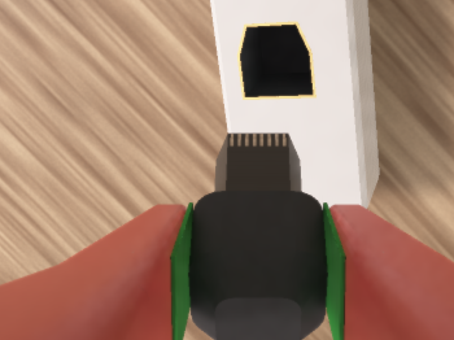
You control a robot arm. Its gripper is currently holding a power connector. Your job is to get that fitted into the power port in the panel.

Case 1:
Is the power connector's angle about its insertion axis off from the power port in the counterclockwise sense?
No.

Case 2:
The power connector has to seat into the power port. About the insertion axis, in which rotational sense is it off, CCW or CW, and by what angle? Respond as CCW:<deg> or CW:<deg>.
CW:9

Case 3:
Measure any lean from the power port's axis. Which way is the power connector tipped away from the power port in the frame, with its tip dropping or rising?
rising

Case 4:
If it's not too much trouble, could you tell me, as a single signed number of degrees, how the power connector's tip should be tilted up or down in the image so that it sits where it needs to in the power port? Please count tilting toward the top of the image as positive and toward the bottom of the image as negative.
-15°

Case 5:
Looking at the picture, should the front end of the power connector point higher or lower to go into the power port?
lower

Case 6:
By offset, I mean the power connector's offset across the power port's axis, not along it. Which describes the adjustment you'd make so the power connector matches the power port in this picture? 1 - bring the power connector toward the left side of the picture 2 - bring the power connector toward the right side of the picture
1

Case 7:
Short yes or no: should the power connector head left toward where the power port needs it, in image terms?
Yes

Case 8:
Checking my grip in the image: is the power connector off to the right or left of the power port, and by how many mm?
Right, 7.7 mm

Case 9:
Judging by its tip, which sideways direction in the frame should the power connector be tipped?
Right

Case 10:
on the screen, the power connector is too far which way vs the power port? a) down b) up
a

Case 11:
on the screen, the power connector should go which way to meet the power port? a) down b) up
b
